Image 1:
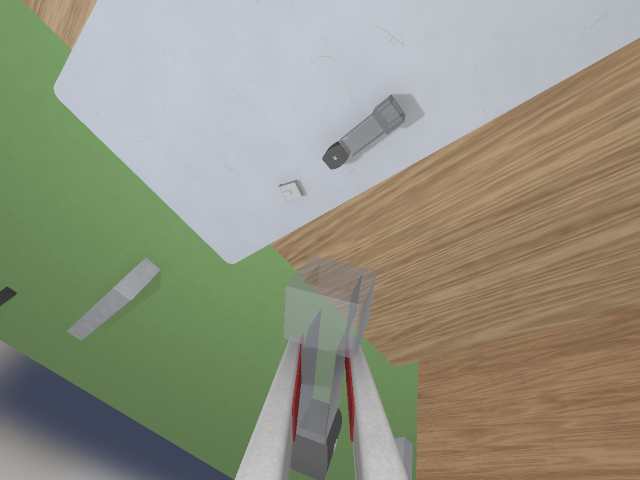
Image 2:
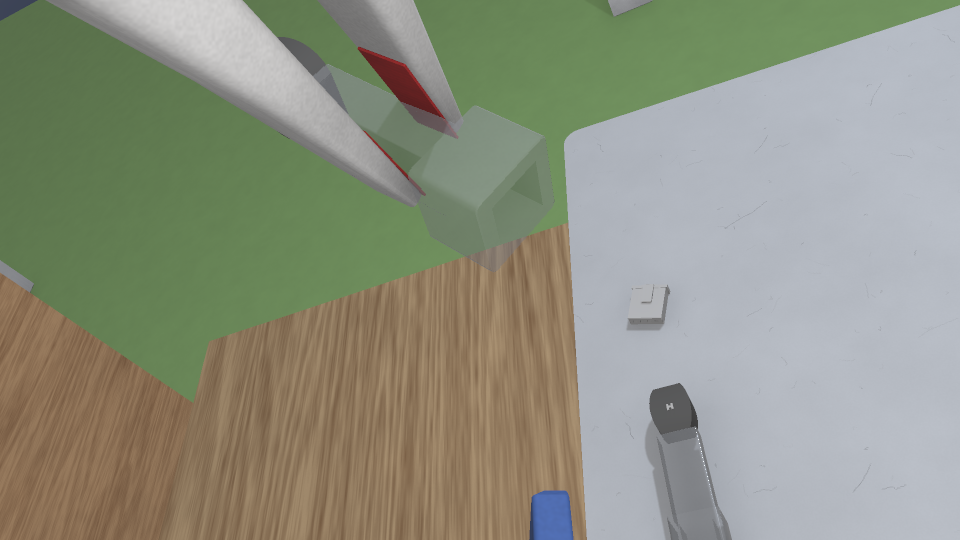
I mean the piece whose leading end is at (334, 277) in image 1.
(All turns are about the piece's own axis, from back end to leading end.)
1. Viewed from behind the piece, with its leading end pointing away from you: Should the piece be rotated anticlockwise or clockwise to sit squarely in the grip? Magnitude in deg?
Clockwise, 18°
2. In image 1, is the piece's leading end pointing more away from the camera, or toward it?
Toward
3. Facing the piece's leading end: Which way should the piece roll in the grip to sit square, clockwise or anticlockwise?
Anticlockwise
